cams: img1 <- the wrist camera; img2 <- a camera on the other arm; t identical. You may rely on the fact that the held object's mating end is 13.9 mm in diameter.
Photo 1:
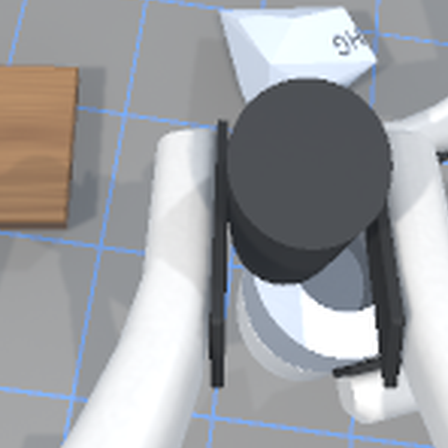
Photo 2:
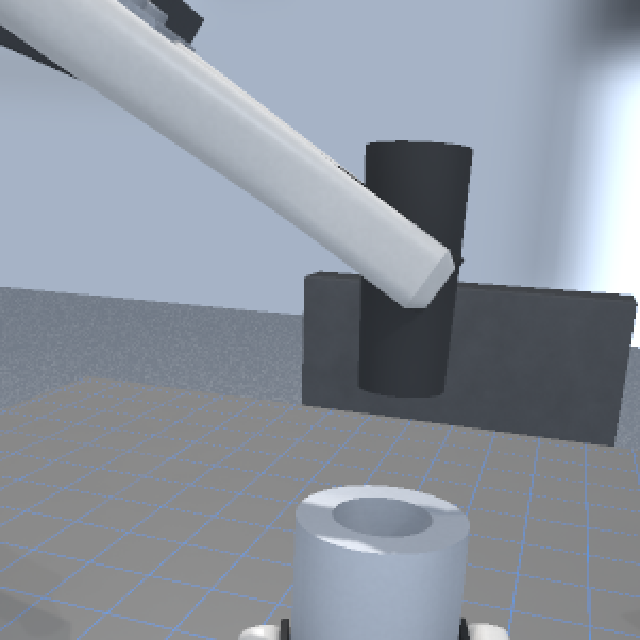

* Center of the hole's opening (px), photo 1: (344, 252)
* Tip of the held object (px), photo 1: (284, 226)
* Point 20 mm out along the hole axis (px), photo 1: (365, 226)
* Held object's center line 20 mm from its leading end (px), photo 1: (297, 191)
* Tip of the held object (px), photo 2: (400, 387)
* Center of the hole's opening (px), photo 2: (382, 515)
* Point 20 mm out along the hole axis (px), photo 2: (392, 378)
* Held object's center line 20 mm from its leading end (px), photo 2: (411, 250)
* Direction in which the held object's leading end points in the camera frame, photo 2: [-0.05, 0.97, 0.24]
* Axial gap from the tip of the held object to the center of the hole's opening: 16.9 mm
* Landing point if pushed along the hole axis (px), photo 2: (392, 494)
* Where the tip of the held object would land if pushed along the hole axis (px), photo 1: (275, 248)
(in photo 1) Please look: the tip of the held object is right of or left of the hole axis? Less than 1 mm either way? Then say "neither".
Left
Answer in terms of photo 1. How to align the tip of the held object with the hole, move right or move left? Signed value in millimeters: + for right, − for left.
9.1
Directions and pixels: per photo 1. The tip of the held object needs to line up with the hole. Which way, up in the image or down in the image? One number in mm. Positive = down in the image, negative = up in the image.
0.4
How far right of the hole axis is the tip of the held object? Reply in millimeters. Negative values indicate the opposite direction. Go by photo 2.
1.3
